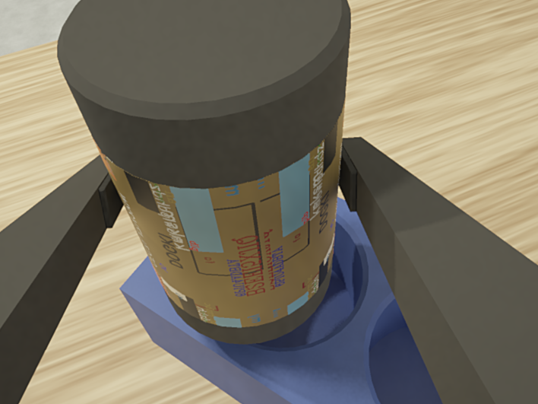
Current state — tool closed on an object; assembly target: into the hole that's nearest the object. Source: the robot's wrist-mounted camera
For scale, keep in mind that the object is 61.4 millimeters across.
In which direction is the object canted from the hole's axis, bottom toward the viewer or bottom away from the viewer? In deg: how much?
Toward, 1°

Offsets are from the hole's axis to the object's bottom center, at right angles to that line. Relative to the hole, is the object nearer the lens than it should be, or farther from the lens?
Nearer

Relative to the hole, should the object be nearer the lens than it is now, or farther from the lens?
Farther

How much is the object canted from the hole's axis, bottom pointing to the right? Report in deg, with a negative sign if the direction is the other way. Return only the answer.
0
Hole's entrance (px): (281, 265)
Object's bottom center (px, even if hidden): (247, 264)
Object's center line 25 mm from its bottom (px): (240, 225)
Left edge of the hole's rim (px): (201, 274)
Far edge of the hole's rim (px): (272, 200)
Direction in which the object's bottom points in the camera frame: [0.08, 0.64, 0.76]
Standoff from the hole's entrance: 10.8 mm
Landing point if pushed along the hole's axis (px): (249, 277)
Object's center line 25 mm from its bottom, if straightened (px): (241, 227)
